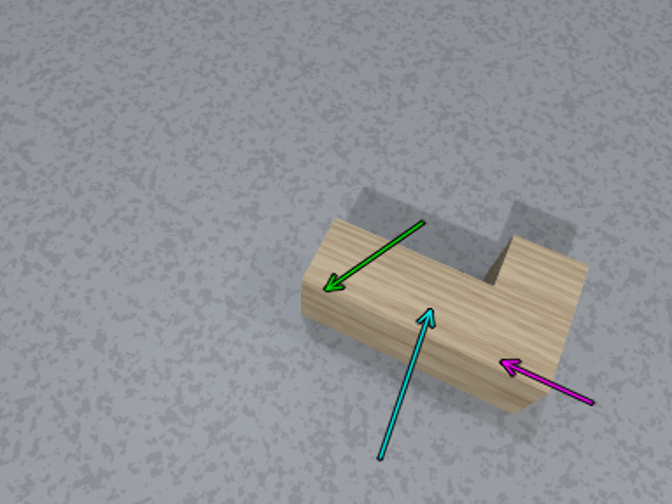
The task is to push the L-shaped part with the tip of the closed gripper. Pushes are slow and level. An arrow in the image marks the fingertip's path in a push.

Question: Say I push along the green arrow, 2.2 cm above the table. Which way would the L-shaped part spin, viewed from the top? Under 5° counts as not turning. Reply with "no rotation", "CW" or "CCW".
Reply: CCW
